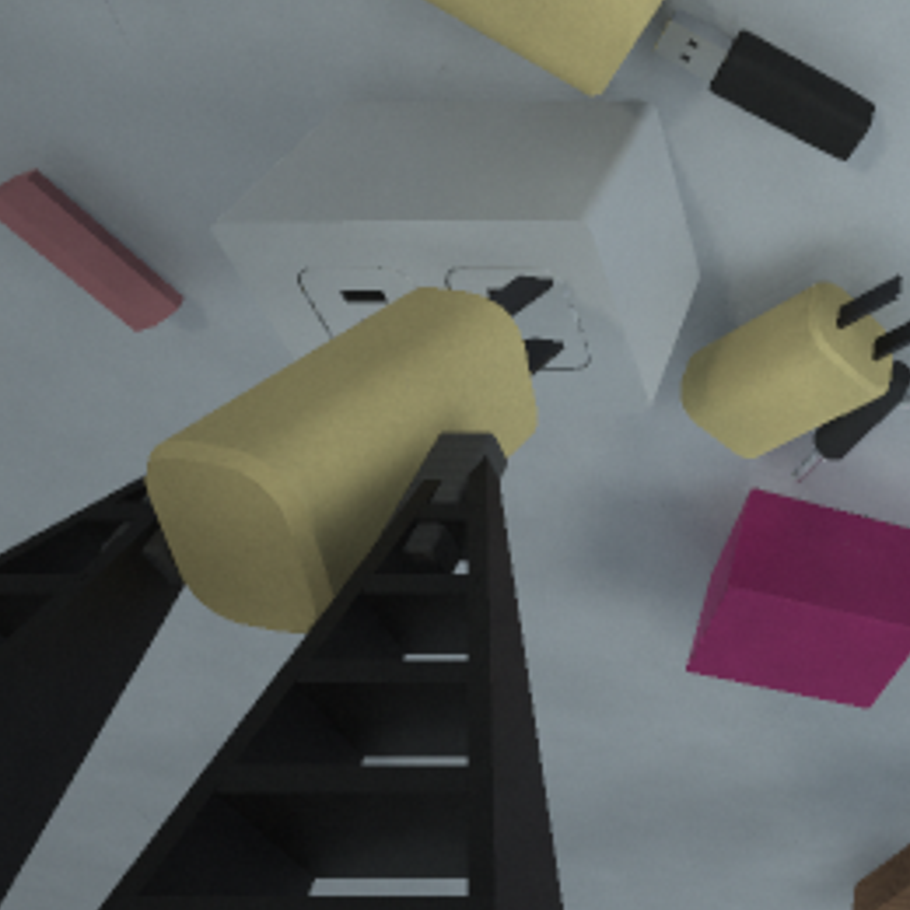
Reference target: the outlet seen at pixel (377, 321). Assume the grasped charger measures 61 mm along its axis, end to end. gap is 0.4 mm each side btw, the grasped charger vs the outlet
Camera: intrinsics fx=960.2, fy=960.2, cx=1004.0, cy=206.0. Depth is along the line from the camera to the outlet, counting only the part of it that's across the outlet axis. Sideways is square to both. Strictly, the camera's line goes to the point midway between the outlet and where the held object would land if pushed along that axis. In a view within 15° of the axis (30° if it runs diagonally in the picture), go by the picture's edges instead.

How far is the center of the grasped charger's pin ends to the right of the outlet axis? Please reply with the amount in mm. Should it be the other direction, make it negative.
23

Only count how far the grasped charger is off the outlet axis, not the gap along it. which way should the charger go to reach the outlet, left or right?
left

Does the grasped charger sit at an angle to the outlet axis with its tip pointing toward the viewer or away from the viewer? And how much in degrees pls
Away, 4°

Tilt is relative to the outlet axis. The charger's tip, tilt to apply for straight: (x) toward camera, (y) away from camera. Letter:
x

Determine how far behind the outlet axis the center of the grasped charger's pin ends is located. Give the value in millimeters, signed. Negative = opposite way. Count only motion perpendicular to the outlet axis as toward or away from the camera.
-28

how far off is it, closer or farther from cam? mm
closer, 28 mm
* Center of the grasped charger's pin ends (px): (544, 311)
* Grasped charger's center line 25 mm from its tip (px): (443, 387)
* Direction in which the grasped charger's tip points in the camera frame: [0.19, -0.38, 0.91]
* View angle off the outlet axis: 53°
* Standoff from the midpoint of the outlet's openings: 5 mm
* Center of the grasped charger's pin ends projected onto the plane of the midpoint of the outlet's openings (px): (553, 293)
